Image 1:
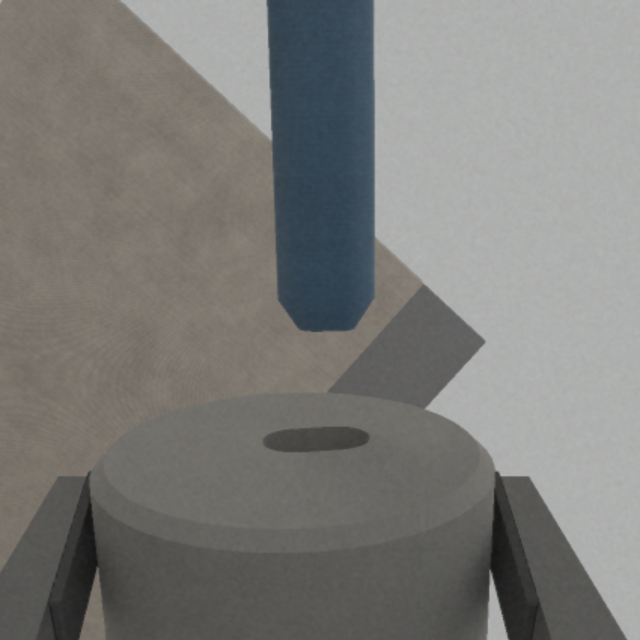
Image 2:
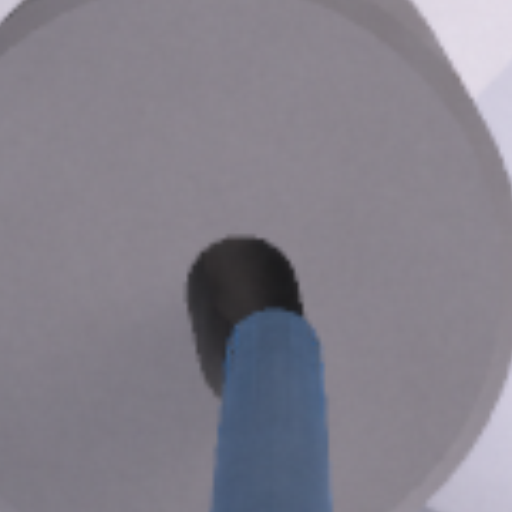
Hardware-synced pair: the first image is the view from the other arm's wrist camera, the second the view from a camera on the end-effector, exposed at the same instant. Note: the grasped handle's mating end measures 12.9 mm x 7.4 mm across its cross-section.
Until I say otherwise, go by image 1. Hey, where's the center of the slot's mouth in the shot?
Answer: x=316, y=438

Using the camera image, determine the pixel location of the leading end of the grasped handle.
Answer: x=326, y=327

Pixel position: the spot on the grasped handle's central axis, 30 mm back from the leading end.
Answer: x=322, y=90

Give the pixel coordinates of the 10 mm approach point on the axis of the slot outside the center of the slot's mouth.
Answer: x=314, y=368

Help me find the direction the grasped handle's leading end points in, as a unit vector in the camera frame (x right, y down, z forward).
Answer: [0.03, 0.94, 0.34]

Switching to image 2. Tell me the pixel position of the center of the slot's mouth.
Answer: x=248, y=324

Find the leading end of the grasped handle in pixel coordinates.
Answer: x=273, y=381

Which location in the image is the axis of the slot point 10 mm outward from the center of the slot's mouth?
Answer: x=247, y=348

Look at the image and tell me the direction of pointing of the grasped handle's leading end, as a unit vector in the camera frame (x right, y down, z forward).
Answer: [0.01, -0.29, 0.96]

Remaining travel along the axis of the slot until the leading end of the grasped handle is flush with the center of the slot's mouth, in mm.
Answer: 15 mm

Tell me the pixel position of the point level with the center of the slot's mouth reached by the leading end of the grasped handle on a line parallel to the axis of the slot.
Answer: x=273, y=342

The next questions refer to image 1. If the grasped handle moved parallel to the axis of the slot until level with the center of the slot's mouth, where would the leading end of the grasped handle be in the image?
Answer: x=328, y=433

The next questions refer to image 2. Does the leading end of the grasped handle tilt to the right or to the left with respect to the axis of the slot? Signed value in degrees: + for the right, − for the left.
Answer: 0

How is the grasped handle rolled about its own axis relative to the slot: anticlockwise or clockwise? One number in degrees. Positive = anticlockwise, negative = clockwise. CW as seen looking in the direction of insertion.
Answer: -12

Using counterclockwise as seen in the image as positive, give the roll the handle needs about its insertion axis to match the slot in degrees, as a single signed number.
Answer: 12

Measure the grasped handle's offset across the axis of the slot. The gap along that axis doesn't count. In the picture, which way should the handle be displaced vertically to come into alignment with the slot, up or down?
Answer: Up

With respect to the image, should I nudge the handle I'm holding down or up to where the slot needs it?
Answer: up
